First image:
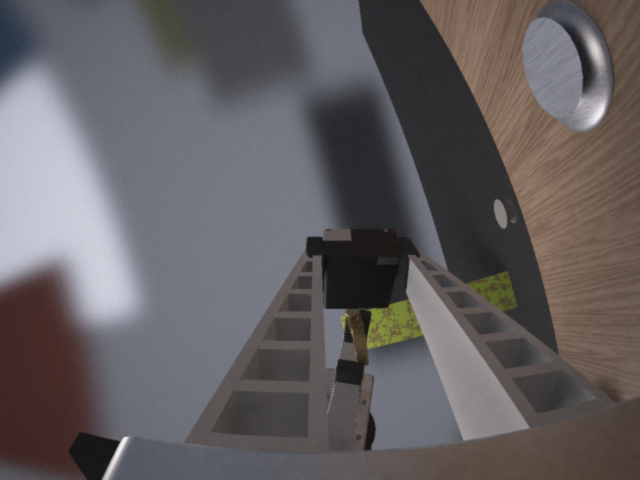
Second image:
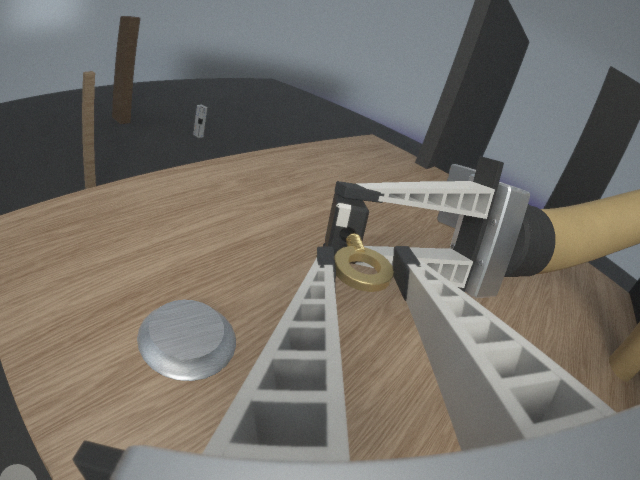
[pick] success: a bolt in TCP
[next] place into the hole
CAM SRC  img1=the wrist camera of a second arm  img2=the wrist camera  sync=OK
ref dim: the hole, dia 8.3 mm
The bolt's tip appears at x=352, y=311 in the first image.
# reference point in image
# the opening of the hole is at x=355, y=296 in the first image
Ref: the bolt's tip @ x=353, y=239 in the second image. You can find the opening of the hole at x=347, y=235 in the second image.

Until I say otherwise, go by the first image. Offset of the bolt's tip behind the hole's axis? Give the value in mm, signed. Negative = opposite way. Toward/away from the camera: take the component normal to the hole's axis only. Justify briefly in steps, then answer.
The first image: tip at x=352, y=311, hole at x=355, y=296
The second image: tip at x=353, y=239, hole at x=347, y=235
Let g be the gap along the axis, d the offset away from the first image's camera, and s the offset to the right in the first image
s ≈ -0.8 mm
In the first image it looks 7.6 mm out along the axis: 0.64 g - 0.77 d = 7.6
In the second image it looks 2.3 mm across the axis (right is positive): -0.96 d - 0.27 s = 2.3
Solving: g = 9.3 mm, d = -2.2 mm
Final answer: -2.2

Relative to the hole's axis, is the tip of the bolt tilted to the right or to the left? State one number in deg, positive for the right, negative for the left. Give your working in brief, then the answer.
Tip at x=352, y=311
30 mm back along its center line: x=362, y=347
If it were straight, that would be at x=348, y=341
The difference has a component of 14.4 px to the right
At about 1.69 px/mm, that's 14.4 / 1.69 = 8.5 mm
Its tail end leans asin(8.5 / 30) = 16° that way, so its tip points to the left
Final answer: -16

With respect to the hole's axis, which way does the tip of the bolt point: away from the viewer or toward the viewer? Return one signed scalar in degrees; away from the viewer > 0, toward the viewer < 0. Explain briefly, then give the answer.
Tip at x=352, y=311
30 mm back along its center line: x=362, y=347
If it were straight, that would be at x=348, y=341
The difference has a component of 6.1 px toward the viewer
At about 1.42 px/mm, that's 6.1 / 1.42 = 4.3 mm
Its tail end leans asin(4.3 / 30) = 8° that way, so its tip points away from the viewer
Final answer: 8

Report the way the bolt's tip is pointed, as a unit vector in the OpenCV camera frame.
[-0.26, -0.83, -0.50]

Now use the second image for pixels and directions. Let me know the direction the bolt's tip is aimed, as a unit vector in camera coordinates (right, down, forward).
[-0.12, -0.58, 0.81]

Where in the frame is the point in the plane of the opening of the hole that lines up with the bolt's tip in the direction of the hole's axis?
x=351, y=234

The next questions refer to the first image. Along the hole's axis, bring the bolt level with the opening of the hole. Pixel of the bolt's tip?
x=353, y=300

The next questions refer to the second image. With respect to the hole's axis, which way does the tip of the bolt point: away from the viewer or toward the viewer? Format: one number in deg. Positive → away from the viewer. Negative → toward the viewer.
-18

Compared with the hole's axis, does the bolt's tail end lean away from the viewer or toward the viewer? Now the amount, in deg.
away, 18°
